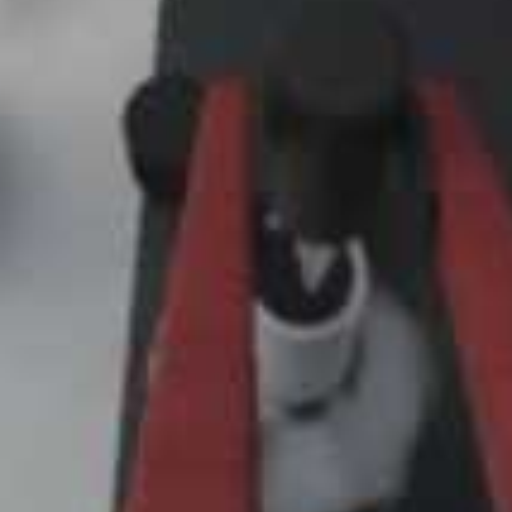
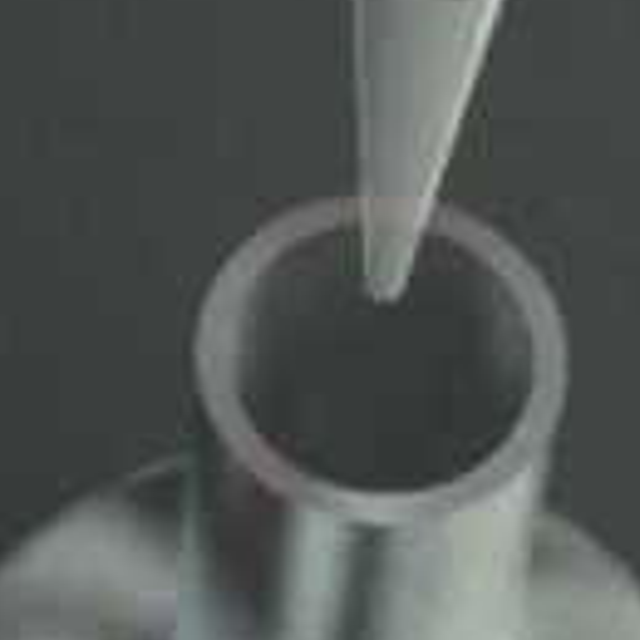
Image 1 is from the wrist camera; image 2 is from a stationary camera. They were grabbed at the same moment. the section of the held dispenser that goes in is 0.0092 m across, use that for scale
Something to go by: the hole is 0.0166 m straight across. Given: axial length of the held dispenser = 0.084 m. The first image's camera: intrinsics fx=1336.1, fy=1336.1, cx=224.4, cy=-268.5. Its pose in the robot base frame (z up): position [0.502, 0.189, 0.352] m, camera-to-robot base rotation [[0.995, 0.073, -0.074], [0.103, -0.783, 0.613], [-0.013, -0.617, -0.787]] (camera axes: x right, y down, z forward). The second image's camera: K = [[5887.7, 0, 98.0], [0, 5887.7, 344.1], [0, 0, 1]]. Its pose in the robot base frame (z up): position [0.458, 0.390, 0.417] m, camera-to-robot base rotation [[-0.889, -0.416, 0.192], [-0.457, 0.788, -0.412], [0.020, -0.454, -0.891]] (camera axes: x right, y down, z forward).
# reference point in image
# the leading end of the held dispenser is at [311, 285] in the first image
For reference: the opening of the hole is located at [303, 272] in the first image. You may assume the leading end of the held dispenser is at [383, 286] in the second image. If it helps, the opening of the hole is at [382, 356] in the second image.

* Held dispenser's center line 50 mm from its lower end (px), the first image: [325, 169]
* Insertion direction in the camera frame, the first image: [0.01, 0.62, 0.79]
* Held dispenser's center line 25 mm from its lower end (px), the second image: [417, 54]
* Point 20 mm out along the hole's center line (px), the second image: [407, 178]
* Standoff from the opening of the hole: 2.5 mm
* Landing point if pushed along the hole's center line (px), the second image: [380, 307]
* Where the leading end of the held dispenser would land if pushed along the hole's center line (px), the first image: [310, 290]
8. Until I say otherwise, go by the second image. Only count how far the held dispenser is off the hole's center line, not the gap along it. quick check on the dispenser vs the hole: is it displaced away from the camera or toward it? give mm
away from the camera, 3.0 mm
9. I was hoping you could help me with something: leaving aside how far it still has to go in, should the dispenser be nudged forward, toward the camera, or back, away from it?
forward
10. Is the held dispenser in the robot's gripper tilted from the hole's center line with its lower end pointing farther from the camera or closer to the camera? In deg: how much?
0°
